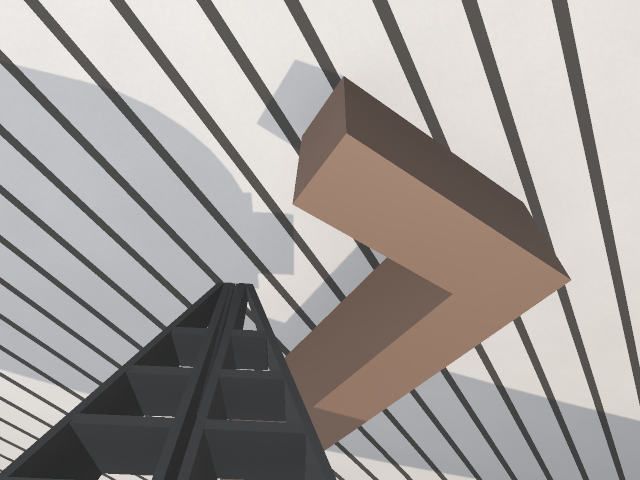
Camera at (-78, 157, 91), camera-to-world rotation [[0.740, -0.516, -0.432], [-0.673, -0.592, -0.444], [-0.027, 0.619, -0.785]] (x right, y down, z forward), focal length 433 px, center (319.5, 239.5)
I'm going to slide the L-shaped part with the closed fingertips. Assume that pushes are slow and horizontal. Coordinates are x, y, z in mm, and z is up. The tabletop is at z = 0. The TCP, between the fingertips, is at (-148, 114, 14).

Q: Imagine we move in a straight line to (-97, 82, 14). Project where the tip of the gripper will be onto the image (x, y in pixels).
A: (480, 264)

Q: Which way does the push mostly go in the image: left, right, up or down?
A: right

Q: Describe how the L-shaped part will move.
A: It slides, and turns clockwise by about 15° (seen from above).

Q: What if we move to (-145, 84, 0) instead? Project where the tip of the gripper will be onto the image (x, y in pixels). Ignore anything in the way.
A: (324, 311)

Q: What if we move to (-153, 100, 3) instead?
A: (267, 301)

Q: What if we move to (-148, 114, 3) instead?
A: (243, 263)
